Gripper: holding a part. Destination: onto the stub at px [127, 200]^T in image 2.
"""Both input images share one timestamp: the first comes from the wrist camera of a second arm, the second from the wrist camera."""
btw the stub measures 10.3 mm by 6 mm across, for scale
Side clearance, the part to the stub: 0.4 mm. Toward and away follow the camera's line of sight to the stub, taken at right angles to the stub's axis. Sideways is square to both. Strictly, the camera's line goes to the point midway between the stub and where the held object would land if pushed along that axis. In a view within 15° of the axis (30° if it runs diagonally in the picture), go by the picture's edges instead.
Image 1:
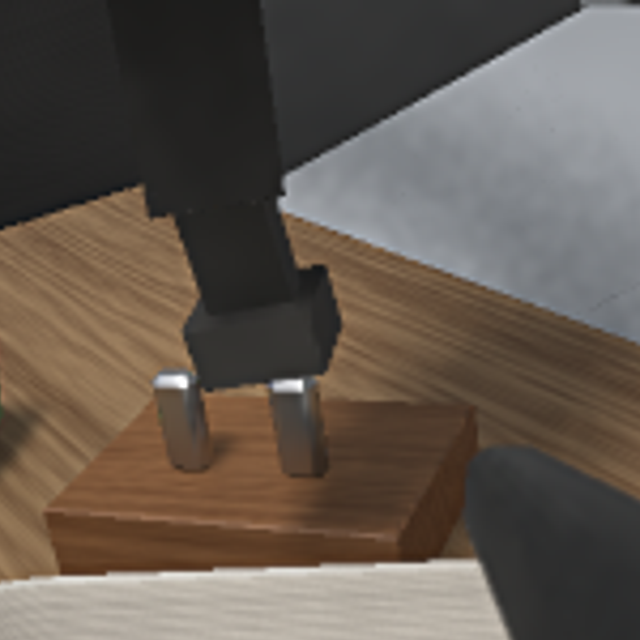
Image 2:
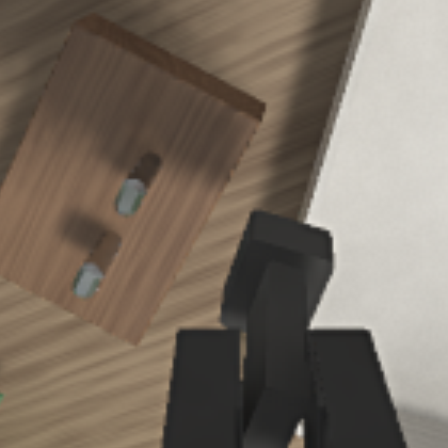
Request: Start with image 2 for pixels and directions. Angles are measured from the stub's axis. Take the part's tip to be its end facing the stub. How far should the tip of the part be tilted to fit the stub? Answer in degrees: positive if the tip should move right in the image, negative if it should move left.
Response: +6°
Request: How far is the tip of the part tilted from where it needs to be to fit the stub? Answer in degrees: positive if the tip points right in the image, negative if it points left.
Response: -6°
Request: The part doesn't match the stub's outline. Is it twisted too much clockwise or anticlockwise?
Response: anticlockwise
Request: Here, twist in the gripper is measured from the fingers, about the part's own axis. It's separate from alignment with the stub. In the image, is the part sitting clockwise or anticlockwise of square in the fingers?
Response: clockwise
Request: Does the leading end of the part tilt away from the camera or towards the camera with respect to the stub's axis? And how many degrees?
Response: towards, 6°
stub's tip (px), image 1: (290, 376)
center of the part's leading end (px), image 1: (273, 357)
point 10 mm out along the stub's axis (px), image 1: (282, 328)
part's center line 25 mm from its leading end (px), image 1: (229, 219)
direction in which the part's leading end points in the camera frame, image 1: [0.30, 0.81, 0.50]
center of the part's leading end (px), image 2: (276, 261)
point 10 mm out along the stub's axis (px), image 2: (116, 217)
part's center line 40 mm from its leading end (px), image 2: (273, 409)
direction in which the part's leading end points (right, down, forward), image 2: [0.06, -0.39, 0.92]
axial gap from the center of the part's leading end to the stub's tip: 20.2 mm
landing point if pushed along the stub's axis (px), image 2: (282, 220)
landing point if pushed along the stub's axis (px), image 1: (291, 465)
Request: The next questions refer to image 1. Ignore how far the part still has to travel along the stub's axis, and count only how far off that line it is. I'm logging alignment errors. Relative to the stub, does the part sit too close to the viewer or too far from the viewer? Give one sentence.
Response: It sits too close to the viewer.
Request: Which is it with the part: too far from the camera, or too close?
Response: Too close to the camera, 36.6 mm.
